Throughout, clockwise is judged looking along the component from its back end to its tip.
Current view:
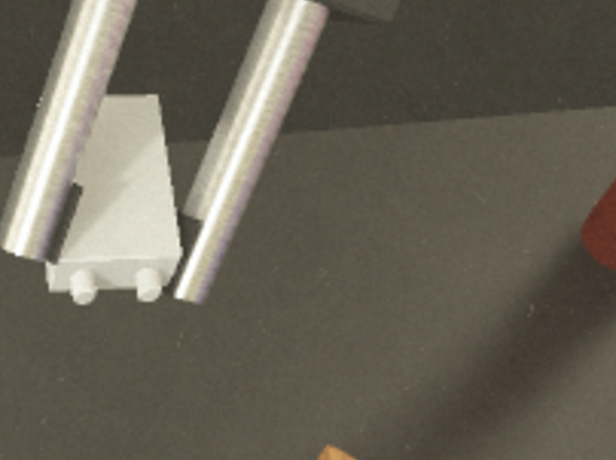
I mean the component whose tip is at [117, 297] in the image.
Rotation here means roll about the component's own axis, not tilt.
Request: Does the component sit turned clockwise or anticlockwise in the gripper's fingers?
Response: Clockwise
